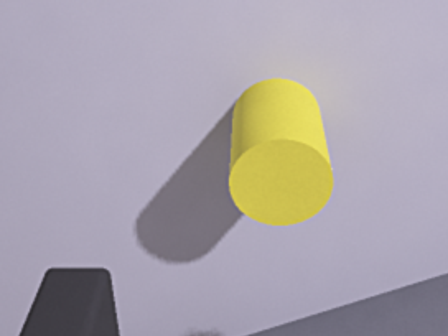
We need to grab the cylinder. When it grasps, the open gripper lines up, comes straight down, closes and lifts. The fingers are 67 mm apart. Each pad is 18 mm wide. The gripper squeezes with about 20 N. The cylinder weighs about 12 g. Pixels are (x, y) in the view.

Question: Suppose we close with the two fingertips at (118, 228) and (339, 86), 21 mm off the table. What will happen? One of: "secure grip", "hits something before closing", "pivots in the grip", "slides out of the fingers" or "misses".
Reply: secure grip
